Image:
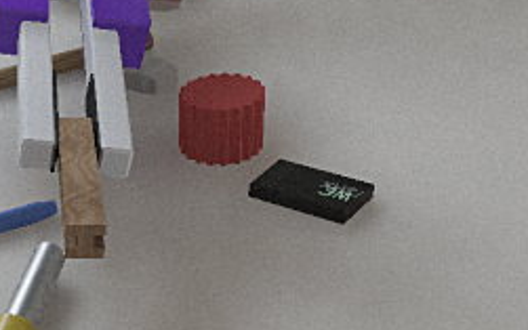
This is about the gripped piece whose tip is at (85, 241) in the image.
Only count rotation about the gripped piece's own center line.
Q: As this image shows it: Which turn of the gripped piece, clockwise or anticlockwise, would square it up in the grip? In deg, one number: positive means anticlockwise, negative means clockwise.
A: -7.5
